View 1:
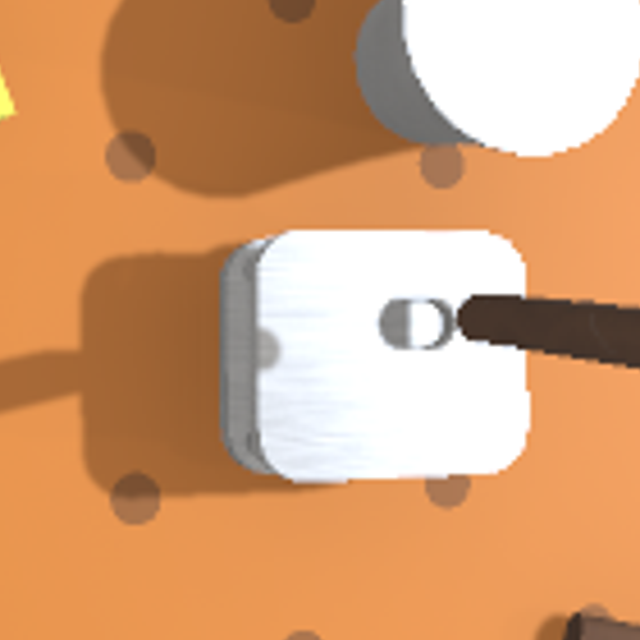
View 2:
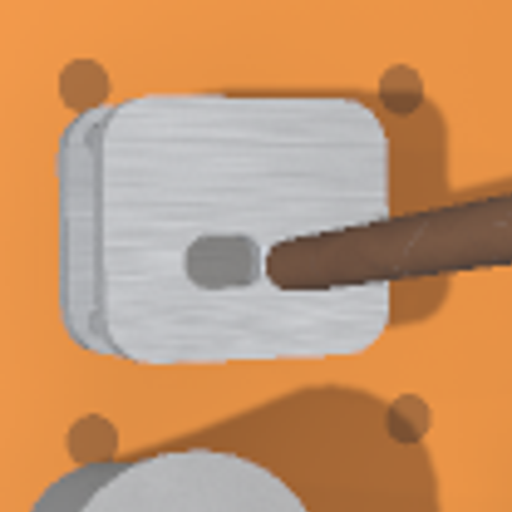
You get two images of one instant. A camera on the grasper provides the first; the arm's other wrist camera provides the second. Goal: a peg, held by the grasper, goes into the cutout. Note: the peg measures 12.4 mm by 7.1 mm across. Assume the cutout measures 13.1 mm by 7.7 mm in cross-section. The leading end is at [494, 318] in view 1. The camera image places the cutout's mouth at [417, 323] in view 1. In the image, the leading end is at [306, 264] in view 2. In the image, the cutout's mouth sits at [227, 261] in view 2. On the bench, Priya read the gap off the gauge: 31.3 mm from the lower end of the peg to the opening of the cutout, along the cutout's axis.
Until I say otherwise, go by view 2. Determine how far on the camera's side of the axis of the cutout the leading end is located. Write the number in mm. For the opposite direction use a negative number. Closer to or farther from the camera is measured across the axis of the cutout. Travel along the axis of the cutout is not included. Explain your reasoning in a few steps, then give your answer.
View 2: leading end at [306, 264], cutout at [227, 261]
View 1: leading end at [494, 318], cutout at [417, 323]
Let g be the gap along the axis, d the offset away from view 2's camera, and s the offset downward in view 2
s ≈ 0.0 mm
In view 2 it looks 11.0 mm out along the axis: 0.36 g + 0.93 d = 11.0
In view 1 it looks 11.5 mm out along the axis: 0.36 g - 0.93 d + 0.1 s = 11.5
Solving: g = 31.2 mm, d = -0.3 mm
=> 0.3
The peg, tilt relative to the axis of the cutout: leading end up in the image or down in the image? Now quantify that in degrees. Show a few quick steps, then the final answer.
Leading end at [306, 264]
50 mm back along its center line: [477, 235]
If it were straight, that would be at [481, 270]
The difference has a component of 34.6 px up in the image
At about 8.77 px/mm, that's 34.6 / 8.77 = 3.9 mm
Its tail end leans asin(3.9 / 50) = 4° that way, so its leading end points down in the image
=> down, 4°
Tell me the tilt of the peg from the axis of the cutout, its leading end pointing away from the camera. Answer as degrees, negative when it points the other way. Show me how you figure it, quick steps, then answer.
If it were straight, the peg would be seen about 23° from end-on
It's seen about 23° from end-on
Its tail end leans 23 - 23 = 0°
=> 0
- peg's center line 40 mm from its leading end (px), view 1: [620, 335]
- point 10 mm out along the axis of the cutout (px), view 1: [440, 321]
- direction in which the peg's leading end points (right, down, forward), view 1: [-0.51, -0.06, 0.86]
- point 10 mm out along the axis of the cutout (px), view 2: [251, 262]
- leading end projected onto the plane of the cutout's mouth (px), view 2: [226, 261]
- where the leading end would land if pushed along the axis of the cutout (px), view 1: [418, 323]
